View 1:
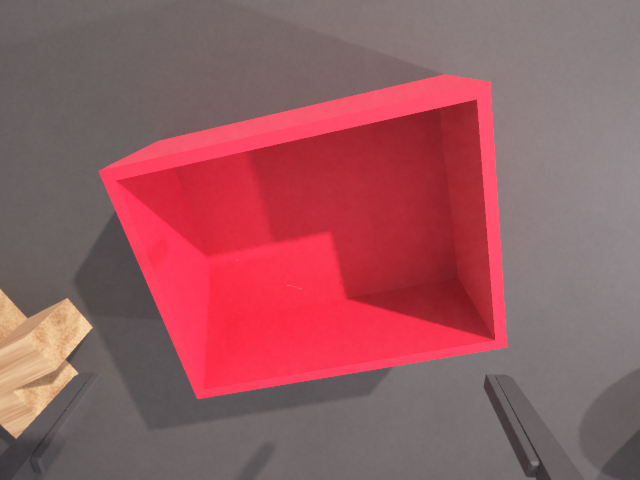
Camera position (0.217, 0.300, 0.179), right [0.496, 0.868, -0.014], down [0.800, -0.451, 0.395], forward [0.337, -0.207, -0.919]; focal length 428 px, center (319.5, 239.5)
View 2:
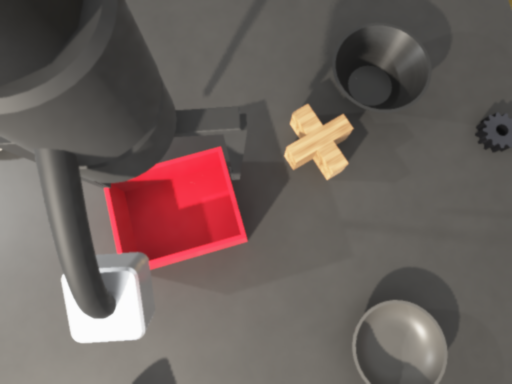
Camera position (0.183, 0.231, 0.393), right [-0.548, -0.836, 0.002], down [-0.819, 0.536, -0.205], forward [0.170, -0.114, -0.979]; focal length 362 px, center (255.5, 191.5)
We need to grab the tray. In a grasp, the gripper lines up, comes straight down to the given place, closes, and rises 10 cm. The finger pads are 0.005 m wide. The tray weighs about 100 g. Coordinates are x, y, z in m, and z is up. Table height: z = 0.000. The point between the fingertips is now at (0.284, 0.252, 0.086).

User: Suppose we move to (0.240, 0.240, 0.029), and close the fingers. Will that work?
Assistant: Yes

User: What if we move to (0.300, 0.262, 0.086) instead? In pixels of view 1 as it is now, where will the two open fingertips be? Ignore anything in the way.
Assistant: (168, 401) and (539, 404)

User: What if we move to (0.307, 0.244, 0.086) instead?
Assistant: (135, 440) and (487, 443)

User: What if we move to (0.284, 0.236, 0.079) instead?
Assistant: (75, 381) and (424, 382)

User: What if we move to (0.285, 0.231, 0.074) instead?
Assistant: (73, 380) and (407, 381)

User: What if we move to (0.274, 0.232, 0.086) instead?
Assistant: (26, 380) and (403, 382)

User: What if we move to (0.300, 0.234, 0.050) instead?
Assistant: (141, 360) and (421, 361)

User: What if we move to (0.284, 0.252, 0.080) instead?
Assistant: (113, 363) and (476, 365)

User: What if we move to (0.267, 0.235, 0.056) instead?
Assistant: (74, 299) and (385, 300)
